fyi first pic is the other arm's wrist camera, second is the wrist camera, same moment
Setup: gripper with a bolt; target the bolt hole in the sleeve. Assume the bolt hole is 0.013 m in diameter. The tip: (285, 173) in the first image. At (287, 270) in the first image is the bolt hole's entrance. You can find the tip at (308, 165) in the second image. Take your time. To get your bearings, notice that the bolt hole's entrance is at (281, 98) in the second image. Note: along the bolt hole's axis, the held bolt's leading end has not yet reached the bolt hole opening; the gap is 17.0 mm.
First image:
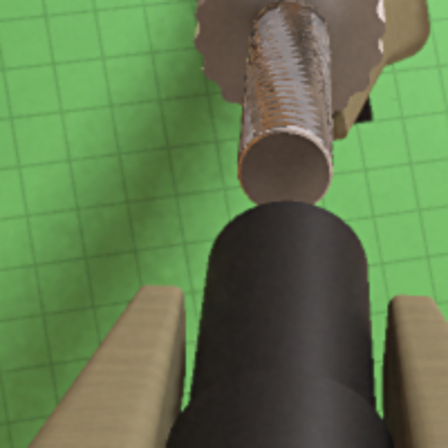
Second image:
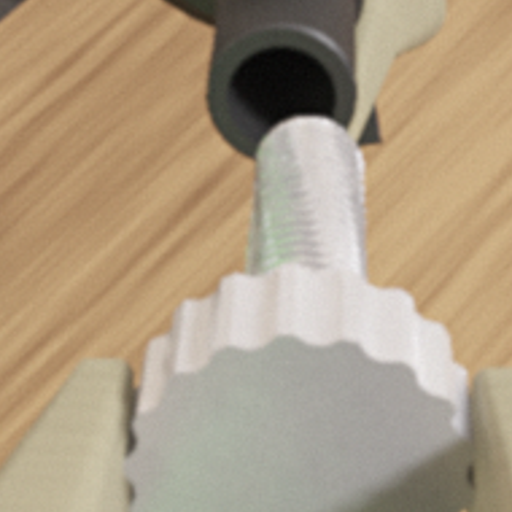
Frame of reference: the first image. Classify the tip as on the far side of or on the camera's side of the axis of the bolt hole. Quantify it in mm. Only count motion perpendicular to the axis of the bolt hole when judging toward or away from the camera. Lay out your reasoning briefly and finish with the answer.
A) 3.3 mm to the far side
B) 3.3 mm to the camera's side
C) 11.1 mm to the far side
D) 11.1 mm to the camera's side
The first image: tip at (285, 173), bolt hole at (287, 270)
The second image: tip at (308, 165), bolt hole at (281, 98)
Let g be the gap along the axis, d the offset away from the first image's camera, and s the offset to the right in the first image
s ≈ -0.8 mm
In the first image it looks 11.7 mm out along the axis: 0.52 g - 0.85 d = 11.7
In the second image it looks 3.4 mm across the axis (right is positive): -0.96 d - 0.27 s = 3.4
Solving: g = 17.1 mm, d = -3.3 mm
Final answer: B

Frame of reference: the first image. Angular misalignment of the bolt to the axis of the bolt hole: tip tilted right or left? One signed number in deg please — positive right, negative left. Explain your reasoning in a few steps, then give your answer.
Tip at (285, 173)
50 mm back along its center line: (290, 24)
If it were straight, that would be at (292, 23)
The difference has a component of 2.0 px left
At about 6.55 px/mm, that's 2.0 / 6.55 = 0.3 mm
Its tail end leans asin(0.3 / 50) = 0° that way
Final answer: 0

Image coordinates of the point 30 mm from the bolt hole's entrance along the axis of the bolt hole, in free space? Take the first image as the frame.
(292, 150)

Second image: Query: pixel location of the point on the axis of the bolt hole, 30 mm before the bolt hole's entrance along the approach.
(274, 222)

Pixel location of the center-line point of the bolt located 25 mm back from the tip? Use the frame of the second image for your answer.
(305, 286)

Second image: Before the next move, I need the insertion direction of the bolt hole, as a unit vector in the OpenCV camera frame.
[0.01, -0.62, 0.79]

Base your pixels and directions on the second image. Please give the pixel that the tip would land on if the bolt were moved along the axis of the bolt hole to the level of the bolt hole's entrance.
(310, 99)

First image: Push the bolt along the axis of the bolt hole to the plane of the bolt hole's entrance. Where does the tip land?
(281, 244)

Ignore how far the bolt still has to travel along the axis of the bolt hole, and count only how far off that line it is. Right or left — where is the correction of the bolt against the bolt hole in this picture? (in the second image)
Left

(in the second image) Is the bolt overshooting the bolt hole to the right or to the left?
right
